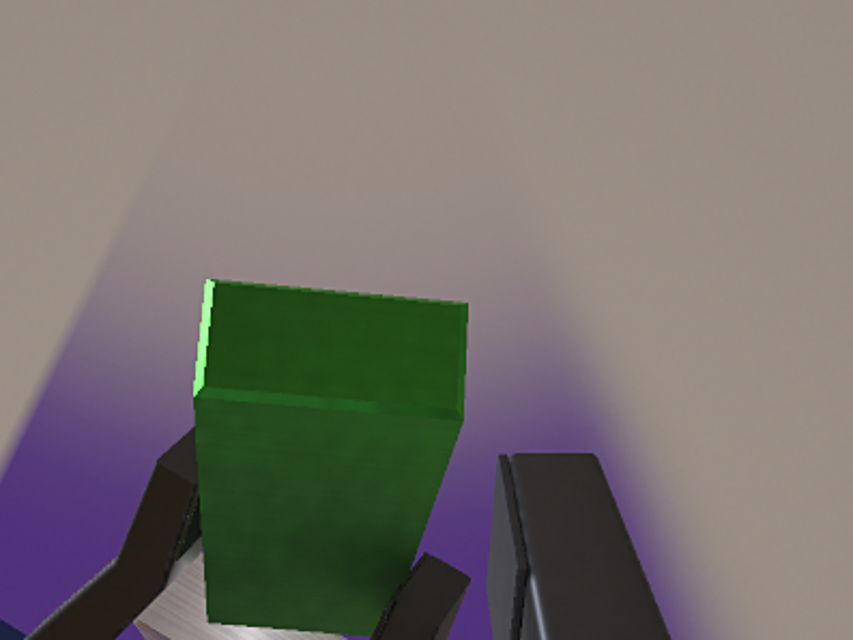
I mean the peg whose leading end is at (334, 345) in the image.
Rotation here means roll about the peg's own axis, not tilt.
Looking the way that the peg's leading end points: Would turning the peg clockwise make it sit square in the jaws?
no
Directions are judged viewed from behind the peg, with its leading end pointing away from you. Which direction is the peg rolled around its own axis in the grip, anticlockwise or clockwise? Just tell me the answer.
clockwise
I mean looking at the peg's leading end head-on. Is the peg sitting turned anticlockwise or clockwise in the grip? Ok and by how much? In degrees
anticlockwise, 27.3°
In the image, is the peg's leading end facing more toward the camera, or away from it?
toward
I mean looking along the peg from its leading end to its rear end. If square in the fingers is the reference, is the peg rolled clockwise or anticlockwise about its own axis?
anticlockwise
